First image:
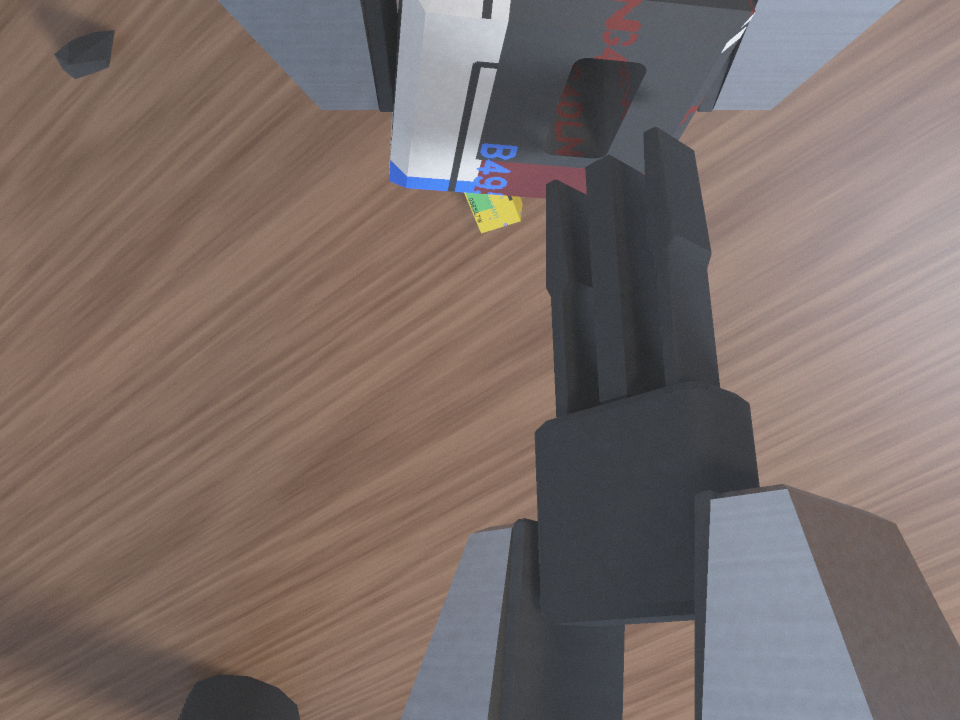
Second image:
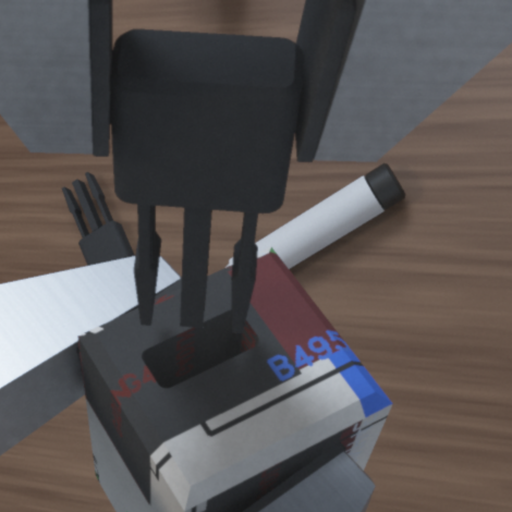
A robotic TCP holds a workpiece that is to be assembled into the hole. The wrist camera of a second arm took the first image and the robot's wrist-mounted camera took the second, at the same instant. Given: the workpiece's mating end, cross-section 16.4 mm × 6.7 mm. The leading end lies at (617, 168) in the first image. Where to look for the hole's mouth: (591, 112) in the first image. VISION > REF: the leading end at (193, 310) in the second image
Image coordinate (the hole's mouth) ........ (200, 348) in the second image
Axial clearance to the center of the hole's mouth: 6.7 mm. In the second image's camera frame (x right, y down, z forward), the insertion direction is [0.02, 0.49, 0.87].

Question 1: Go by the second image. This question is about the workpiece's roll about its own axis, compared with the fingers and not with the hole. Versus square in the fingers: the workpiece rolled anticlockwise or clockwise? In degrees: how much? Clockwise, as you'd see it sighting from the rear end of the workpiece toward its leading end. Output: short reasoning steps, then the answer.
Across its leading end, its midline runs from (142, 306) to (244, 314)
Square in the fingers, that would run from (142, 310) to (244, 310)
So it's rolled about 6° clockwise
Answer: 6° clockwise
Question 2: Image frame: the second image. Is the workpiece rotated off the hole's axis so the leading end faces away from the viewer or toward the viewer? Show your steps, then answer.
If it were straight, the workpiece would be seen about 34° from end-on
It's seen about 36° from end-on
Its rear end leans 36 - 34 = 2° away from the viewer, so its leading end points toward the viewer
Answer: Toward
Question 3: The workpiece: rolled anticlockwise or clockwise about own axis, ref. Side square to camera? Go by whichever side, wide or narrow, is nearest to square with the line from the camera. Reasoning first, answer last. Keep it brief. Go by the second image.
Across its leading end, its midline runs from (142, 306) to (244, 314)
Square to the camera, that would run from (142, 307) to (244, 312)
So it's rolled about 2° clockwise
Answer: Clockwise
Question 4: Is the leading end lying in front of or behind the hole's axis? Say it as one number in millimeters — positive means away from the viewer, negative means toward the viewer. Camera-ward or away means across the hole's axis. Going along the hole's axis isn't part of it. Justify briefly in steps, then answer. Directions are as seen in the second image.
The second image: leading end at (193, 310), hole at (200, 348)
The first image: leading end at (617, 168), hole at (591, 112)
Let g be the gap along the axis, d the offset away from the second image's camera, and s the offset to the right in the second image
s ≈ -1.4 mm
In the second image it looks 5.4 mm out along the axis: 0.53 g + 0.85 d + 0.01 s = 5.4
In the first image it looks 5.9 mm out along the axis: 0.81 g + 0.44 d + 0.38 s = 5.9
Solving: g = 6.8 mm, d = 2.1 mm
Answer: +2.1
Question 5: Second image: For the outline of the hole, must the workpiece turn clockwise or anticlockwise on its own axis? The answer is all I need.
Anticlockwise
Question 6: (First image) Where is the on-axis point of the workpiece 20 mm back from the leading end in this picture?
(631, 347)
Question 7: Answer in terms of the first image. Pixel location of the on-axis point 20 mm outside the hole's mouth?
(598, 281)
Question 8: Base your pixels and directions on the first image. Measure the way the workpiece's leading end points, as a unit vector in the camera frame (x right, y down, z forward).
[-0.01, -0.94, 0.34]
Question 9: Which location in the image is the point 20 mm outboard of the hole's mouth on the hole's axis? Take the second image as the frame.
(206, 268)
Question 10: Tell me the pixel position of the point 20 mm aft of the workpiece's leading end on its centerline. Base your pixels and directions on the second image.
(198, 218)
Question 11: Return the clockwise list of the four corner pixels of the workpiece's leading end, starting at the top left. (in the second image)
(145, 287), (245, 295), (242, 333), (140, 324)
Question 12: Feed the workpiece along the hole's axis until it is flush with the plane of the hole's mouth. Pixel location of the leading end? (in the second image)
(191, 335)
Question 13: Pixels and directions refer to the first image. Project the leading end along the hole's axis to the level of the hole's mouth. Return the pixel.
(614, 114)
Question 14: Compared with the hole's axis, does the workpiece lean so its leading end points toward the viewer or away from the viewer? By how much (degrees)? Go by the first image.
1° toward
